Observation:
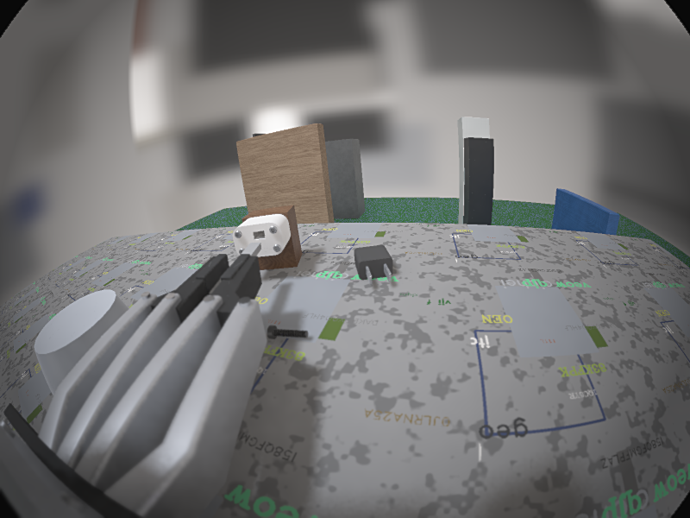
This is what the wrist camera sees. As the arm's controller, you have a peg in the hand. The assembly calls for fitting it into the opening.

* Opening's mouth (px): (259, 235)
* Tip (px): (255, 245)
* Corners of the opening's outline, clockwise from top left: (252, 232), (263, 230), (265, 238), (254, 239)
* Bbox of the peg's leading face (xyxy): [250, 242, 261, 249]
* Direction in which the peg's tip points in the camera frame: [-0.02, -0.43, 0.90]
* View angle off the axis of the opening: 26°
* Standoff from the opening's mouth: 9.8 mm
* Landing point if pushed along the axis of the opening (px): (260, 240)
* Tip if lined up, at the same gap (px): (254, 239)
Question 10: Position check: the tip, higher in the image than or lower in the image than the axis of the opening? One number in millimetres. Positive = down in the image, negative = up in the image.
4.3
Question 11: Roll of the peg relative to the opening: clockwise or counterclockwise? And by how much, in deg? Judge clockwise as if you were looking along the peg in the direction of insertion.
Clockwise, 6°
